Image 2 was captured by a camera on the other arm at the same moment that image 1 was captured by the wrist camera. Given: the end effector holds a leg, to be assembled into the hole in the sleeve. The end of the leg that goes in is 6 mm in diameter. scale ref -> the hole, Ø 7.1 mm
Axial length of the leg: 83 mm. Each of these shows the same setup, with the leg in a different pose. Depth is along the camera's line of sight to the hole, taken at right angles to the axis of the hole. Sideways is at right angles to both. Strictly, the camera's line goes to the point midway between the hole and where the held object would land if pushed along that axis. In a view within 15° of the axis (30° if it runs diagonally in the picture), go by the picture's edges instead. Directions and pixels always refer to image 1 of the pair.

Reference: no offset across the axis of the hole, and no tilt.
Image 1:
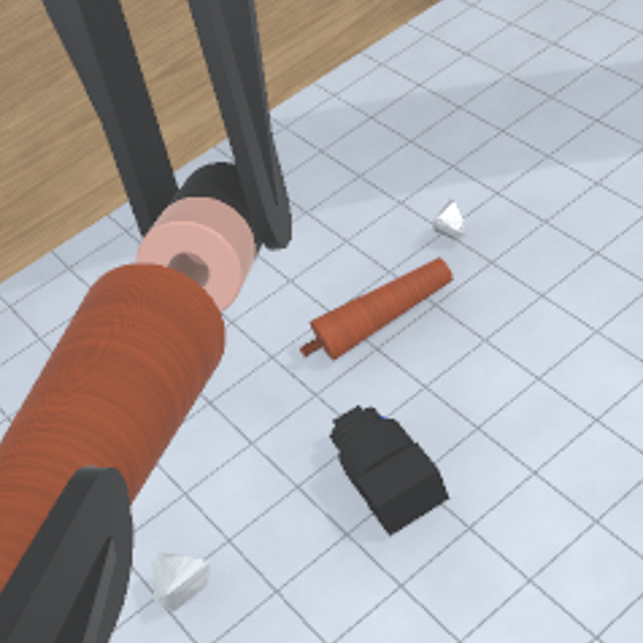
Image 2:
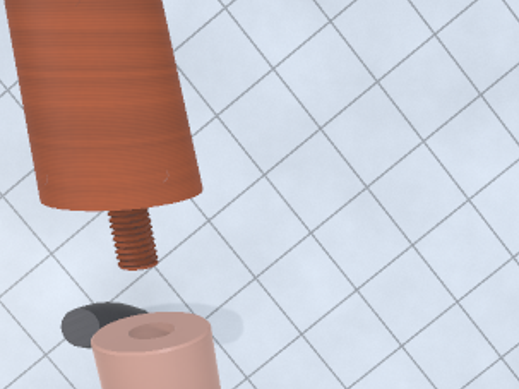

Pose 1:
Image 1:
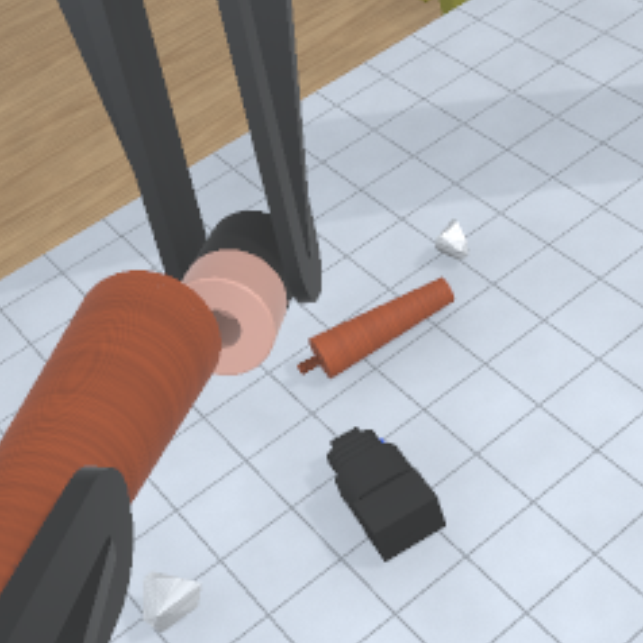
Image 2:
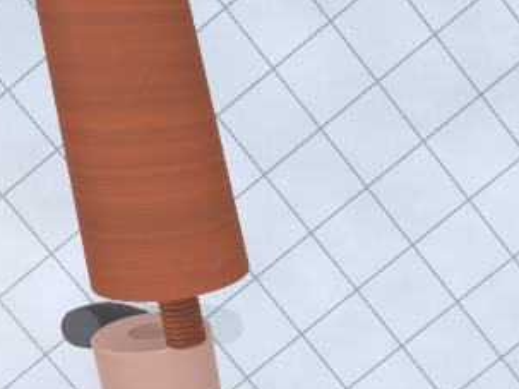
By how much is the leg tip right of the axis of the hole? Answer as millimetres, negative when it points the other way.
-9
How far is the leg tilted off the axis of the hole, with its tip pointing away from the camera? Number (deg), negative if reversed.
1.8
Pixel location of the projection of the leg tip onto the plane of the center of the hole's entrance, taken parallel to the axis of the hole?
(167, 307)
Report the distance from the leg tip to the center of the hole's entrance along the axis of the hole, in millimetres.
0
